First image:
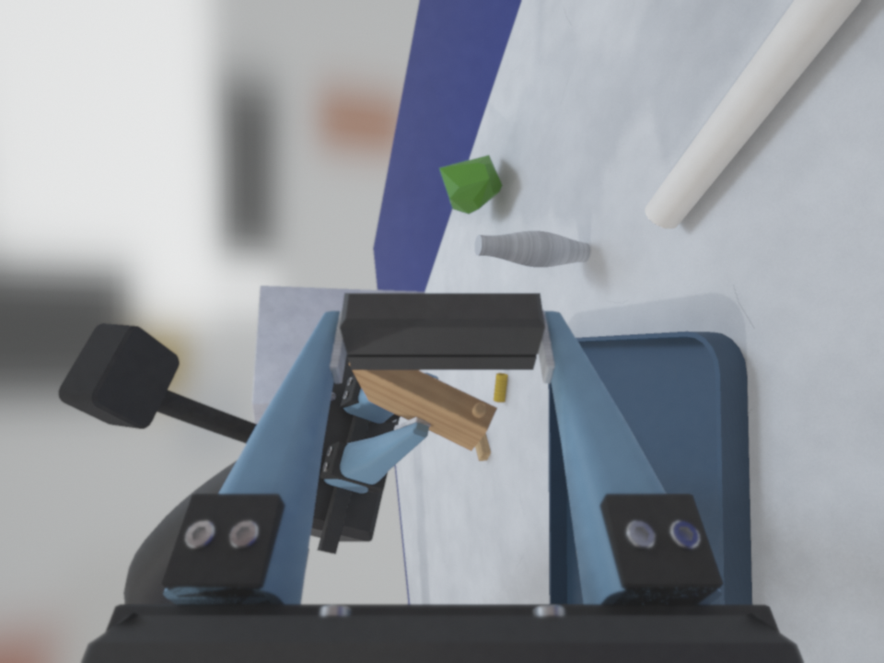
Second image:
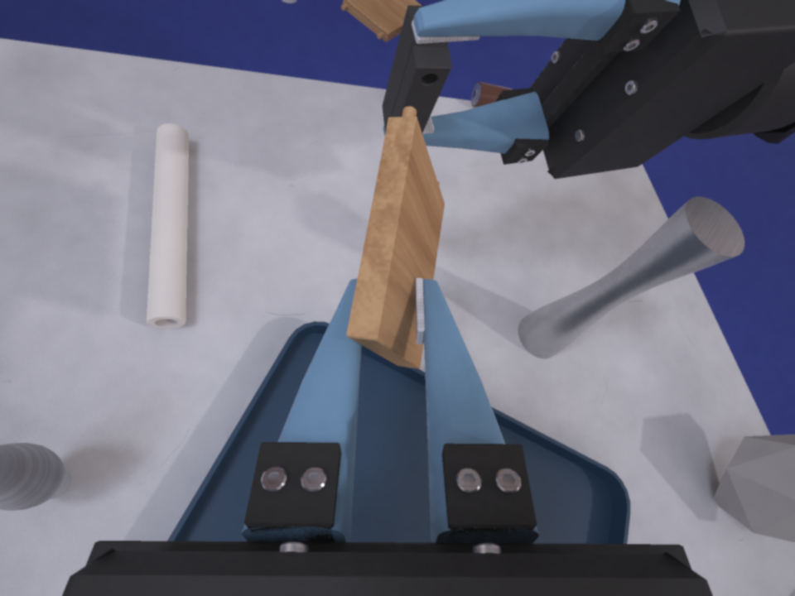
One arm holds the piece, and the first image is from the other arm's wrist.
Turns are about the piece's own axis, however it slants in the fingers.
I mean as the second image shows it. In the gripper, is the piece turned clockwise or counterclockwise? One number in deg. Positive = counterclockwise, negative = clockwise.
15
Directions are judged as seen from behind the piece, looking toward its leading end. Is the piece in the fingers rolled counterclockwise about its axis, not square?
Yes
